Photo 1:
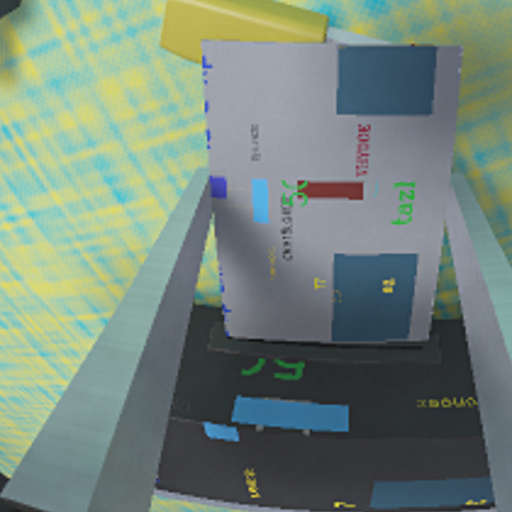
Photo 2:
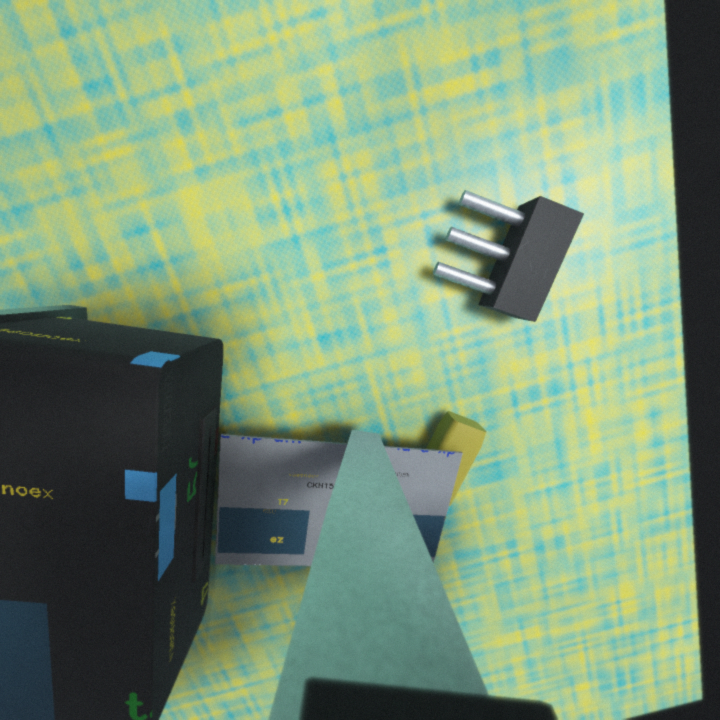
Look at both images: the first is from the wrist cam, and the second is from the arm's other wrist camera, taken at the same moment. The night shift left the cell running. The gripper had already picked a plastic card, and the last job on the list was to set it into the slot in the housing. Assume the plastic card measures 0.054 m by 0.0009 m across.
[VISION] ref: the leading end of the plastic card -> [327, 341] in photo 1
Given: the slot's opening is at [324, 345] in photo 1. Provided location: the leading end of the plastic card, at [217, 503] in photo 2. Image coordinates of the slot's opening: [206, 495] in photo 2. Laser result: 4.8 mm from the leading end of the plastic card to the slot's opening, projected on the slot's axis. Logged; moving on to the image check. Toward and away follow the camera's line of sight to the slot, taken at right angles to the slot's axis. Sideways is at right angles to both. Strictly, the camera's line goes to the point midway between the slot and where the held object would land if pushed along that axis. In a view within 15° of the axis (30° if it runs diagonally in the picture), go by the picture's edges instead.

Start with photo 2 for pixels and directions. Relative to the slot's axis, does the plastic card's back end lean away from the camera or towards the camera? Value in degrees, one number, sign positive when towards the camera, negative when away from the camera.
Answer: -4
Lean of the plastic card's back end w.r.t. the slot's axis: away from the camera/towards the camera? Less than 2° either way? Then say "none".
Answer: away
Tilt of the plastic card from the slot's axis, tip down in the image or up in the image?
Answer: down
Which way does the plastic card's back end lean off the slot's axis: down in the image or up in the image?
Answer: up
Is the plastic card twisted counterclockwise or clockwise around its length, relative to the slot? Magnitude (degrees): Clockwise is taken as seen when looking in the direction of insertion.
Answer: 3° counterclockwise
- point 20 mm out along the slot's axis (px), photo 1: [325, 300]
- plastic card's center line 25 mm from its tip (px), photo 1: [328, 275]
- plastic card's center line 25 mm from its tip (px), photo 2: [289, 506]
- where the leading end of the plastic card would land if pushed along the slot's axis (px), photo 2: [203, 501]
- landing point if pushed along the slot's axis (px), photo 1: [327, 351]
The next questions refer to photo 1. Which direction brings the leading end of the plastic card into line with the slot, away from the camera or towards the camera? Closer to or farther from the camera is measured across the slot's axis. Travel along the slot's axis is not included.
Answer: away
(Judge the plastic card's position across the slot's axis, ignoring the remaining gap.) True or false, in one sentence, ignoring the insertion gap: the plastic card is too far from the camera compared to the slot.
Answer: False, it is not too far from the camera.
